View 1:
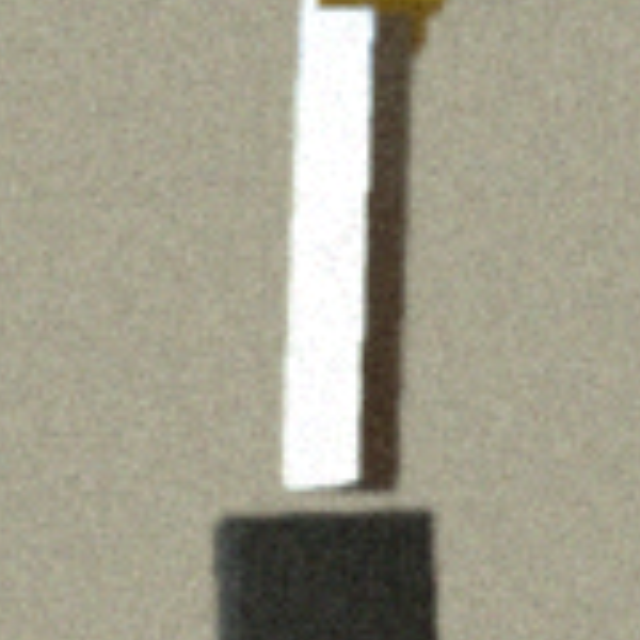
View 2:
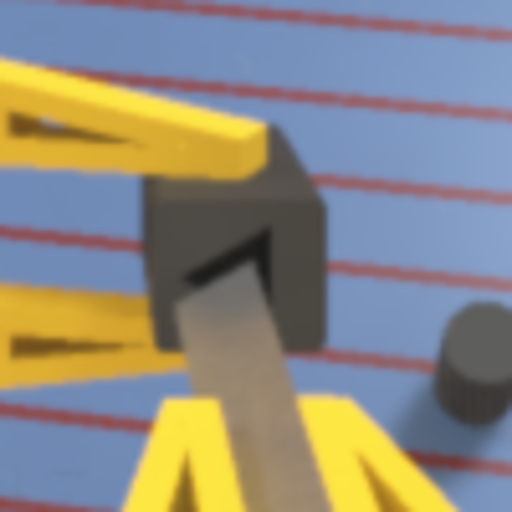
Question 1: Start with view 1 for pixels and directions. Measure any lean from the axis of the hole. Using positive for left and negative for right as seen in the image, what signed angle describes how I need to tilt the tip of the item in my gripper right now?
-4.4°

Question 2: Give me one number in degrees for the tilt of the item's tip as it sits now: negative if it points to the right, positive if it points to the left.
+4.4°

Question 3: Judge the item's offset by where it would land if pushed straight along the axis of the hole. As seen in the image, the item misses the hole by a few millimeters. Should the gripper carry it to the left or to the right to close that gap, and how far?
To the left, 2 mm

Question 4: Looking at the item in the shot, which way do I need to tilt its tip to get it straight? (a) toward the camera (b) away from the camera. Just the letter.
b

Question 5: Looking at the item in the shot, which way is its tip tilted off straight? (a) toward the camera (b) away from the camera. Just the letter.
a

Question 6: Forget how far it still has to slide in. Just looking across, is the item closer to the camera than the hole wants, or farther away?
closer
